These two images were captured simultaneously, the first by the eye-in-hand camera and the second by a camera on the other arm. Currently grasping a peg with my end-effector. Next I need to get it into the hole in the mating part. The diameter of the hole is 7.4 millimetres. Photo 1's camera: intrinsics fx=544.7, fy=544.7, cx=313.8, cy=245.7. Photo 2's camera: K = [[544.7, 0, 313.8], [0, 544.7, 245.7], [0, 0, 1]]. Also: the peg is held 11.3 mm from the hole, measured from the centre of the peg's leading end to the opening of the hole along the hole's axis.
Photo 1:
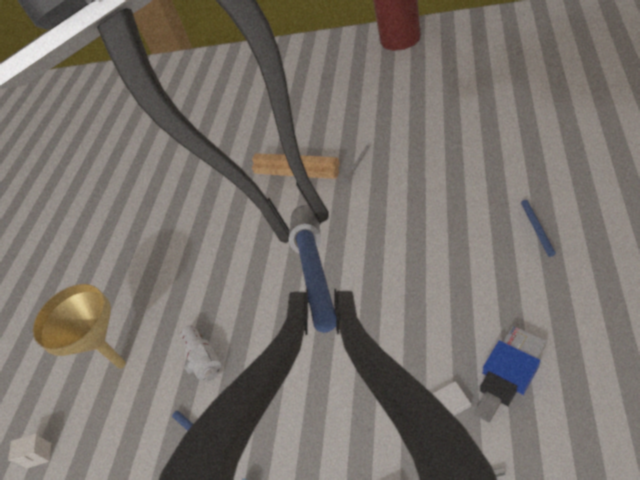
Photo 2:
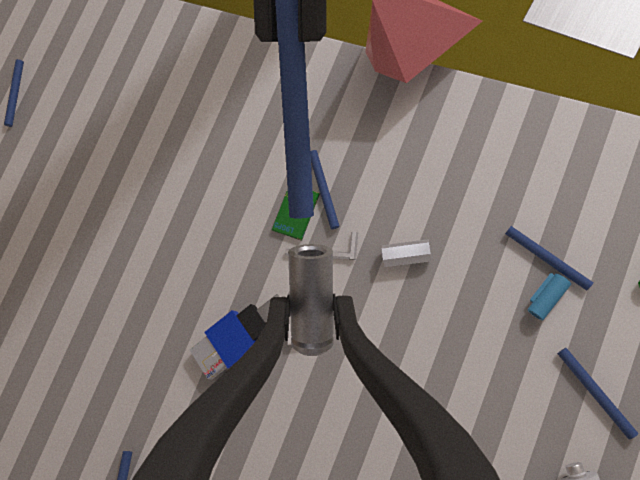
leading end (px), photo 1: (305, 238)
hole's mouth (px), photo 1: (305, 239)
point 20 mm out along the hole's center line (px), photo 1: (305, 257)
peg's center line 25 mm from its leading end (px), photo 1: (312, 266)
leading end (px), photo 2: (301, 216)
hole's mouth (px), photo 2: (310, 251)
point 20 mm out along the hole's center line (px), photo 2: (309, 180)
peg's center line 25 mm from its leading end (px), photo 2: (295, 119)
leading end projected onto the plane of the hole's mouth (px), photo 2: (302, 255)
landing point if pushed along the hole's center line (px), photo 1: (305, 228)

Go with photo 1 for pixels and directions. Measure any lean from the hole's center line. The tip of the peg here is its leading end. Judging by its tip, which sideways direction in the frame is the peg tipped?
Left

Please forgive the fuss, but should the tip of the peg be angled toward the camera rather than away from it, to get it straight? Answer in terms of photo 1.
No

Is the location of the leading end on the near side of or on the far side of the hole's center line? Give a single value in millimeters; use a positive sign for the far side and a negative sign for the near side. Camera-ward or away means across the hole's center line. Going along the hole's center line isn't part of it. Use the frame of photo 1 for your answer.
-4

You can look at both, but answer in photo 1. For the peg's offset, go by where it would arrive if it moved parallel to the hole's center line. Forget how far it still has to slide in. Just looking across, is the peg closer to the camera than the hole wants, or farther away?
closer

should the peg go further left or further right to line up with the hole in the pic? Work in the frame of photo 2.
further right

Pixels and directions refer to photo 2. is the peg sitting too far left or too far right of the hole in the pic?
too far left
